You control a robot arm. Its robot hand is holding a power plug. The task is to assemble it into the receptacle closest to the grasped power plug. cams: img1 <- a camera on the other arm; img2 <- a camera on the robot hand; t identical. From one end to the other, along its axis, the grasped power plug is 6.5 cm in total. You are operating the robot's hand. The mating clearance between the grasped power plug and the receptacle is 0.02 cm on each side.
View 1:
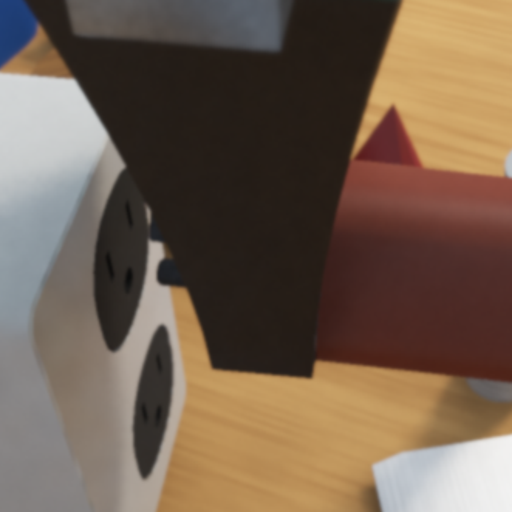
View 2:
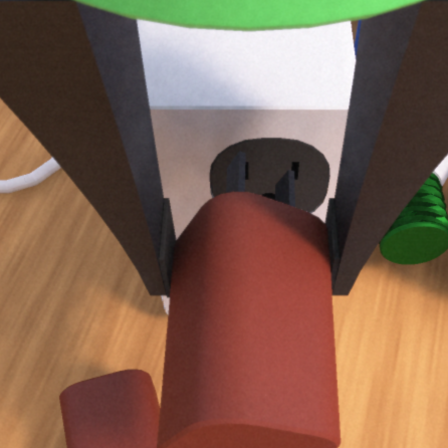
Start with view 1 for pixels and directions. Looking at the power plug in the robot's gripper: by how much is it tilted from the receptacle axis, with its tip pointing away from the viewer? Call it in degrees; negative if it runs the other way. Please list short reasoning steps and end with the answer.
If it were straight, the power plug would be seen about 76° from end-on
It's seen about 76° from end-on
Its rear end leans 76 - 76 = 0°
So: 0

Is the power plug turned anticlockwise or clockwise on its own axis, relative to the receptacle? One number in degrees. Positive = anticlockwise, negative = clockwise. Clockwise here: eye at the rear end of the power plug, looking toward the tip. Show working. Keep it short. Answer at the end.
Across its tip, its midline runs from [158, 283] to [161, 192]
Matched to the receptacle, that would run from [164, 270] to [154, 204]
So it's rolled about 28° clockwise
So: -28

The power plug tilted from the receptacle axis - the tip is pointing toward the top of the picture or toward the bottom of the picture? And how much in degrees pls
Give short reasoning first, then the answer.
Tip at [160, 238]
50 mm back along its center line: [454, 271]
If it were straight, that would be at [454, 265]
The difference has a component of 6.0 px toward the bottom of the picture
At about 5.95 px/mm, that's 6.0 / 5.95 = 1.0 mm
Its rear end leans asin(1.0 / 50) = 1° that way, so its tip points toward the top of the picture
So: Up, 1°

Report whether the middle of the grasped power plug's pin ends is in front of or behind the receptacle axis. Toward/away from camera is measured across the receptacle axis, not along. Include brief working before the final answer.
View 1: tip at [160, 238], receptacle at [124, 259]
View 2: tip at [250, 181], receptacle at [269, 184]
Let g be the gap along the axis, d the offset away from view 1's camera, and s the offset downward in view 1
s ≈ -4.1 mm
In view 1 it looks 5.5 mm out along the axis: 0.96 g + 0.28 d = 5.5
In view 2 it looks -4.5 mm across the axis (right is positive): 0.63 d - 0.78 s = -4.5
Solving: g = 9.3 mm, d = -12.2 mm
So: In front
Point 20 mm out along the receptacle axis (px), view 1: [232, 269]
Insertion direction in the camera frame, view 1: [-1.00, -0.09, 0.02]
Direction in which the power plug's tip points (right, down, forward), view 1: [-0.99, -0.11, 0.02]
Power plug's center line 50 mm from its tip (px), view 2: [247, 378]
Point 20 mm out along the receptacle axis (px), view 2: [270, 247]
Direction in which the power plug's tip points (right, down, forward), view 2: [0.01, -0.87, 0.49]
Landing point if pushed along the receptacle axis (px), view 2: [250, 152]
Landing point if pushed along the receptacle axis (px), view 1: [106, 234]

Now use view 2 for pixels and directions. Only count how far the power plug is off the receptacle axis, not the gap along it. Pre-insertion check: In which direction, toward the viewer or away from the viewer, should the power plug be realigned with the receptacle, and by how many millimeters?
Away from the viewer, 12.0 mm

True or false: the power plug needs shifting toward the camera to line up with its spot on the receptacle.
False
